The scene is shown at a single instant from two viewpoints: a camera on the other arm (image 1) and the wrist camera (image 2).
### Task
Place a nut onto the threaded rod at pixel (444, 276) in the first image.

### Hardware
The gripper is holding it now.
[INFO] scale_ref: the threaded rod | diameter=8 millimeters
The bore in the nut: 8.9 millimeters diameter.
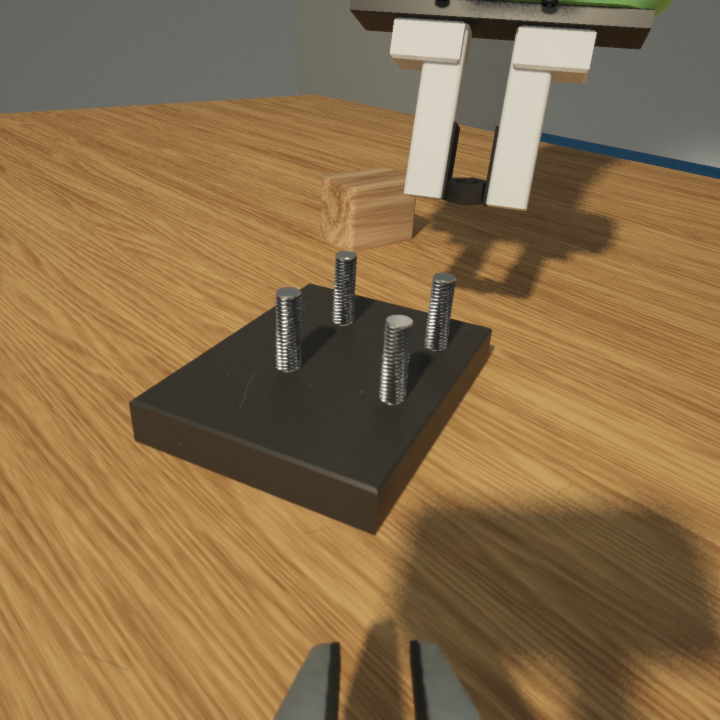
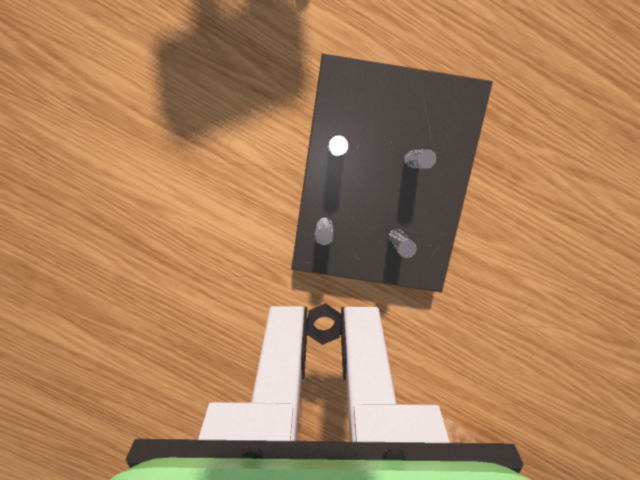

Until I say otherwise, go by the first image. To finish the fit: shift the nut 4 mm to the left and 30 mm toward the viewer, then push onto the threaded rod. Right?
Not yet. Tilt the nut's back end 4° to the right, pivoting on its leading end. Then make that move, and push it straight on.
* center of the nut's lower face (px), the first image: [465, 200]
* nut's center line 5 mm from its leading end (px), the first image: [467, 186]
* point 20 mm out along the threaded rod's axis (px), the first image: [452, 217]
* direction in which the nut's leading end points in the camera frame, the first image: [0.00, 0.88, 0.47]
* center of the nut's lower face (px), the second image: [323, 319]
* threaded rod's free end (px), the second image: [324, 236]
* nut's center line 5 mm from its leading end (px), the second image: [324, 325]
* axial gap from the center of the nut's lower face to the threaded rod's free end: 18 mm
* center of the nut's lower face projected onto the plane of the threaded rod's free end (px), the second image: [323, 302]
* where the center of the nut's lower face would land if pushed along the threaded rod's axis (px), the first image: [459, 247]
